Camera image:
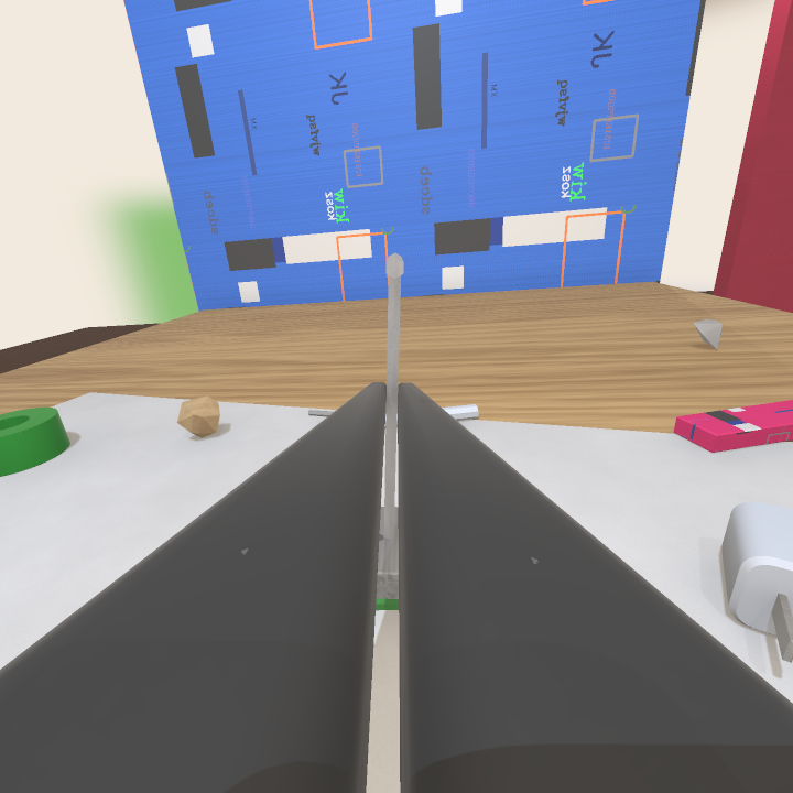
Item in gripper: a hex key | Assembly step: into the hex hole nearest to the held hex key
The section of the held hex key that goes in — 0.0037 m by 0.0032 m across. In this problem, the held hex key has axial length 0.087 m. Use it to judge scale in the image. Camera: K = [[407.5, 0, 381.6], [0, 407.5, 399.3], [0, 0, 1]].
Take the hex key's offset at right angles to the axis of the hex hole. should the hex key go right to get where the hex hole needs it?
no
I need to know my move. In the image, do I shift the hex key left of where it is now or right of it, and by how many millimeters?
Left of it, 3.6 mm
